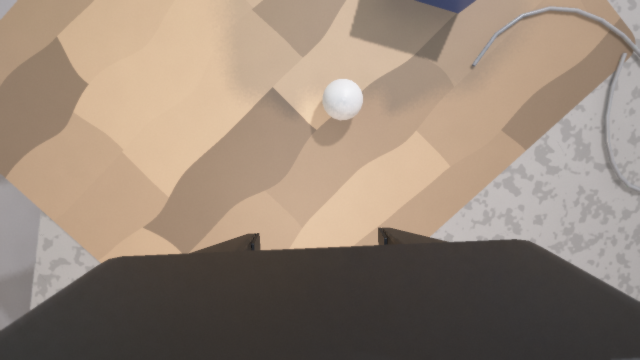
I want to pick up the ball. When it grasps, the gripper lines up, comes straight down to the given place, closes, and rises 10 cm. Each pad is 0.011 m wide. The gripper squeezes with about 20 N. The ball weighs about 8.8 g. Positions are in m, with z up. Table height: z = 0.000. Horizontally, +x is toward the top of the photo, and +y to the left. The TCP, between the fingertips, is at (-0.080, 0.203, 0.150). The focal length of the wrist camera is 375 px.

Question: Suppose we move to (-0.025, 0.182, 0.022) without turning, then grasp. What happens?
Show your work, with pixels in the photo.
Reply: Open fingertips: (311, 115) and (379, 113)
Their height above the table: 0.022 m
Way in: clear.
The fingers overlap it by 0.007 m from their tips.
They meet a corner or a slope.
That's too steep for friction to hold.
Answer: It slips out of the fingers as they lift.

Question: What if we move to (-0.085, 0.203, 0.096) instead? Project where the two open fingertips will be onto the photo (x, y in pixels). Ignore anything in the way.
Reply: (273, 221) and (362, 217)

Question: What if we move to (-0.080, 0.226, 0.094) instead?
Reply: (232, 212) and (320, 209)

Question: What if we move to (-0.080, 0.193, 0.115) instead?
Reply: (289, 222) and (386, 218)

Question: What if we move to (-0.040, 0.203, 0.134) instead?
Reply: (263, 147) and (374, 142)

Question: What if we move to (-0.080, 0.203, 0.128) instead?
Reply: (266, 230) and (370, 225)

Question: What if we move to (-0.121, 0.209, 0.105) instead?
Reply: (263, 288) and (352, 284)

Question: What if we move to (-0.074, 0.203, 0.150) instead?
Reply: (260, 229) and (378, 224)

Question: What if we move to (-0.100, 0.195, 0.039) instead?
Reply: (292, 220) and (361, 217)
